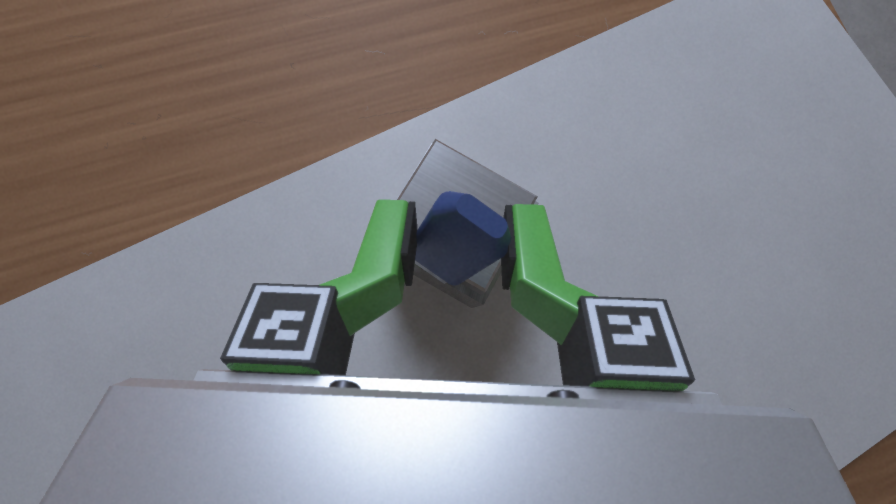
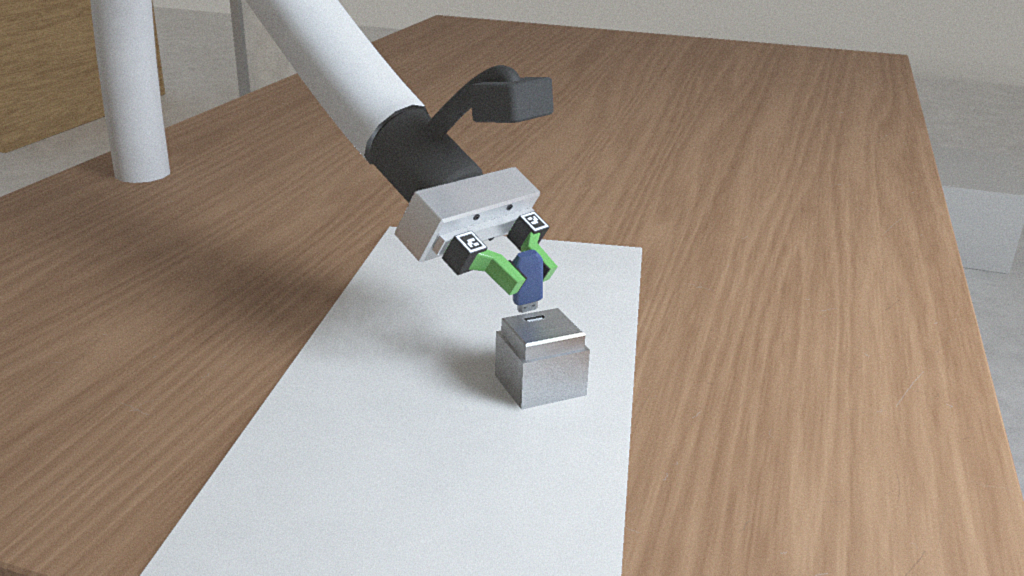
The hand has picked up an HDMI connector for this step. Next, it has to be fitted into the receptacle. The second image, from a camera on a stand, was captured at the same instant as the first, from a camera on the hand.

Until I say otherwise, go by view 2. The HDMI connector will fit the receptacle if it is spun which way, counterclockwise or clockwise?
counterclockwise

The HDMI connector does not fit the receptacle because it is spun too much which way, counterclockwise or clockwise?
clockwise

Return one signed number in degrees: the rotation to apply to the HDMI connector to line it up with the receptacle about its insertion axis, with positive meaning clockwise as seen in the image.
-3

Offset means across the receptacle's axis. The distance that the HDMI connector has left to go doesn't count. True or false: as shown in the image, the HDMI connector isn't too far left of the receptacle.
False

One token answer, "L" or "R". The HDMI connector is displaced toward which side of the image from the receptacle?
L

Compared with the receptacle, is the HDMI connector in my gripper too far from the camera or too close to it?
It's too far from the camera.

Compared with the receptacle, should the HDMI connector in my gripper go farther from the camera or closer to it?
It should go closer to the camera.

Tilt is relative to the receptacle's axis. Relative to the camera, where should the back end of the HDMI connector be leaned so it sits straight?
Away from the camera

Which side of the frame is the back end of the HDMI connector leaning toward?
Left

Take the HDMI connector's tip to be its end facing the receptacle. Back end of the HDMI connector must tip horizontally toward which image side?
Right

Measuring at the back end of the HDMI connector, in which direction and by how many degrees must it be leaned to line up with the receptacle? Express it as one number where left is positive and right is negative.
-2°
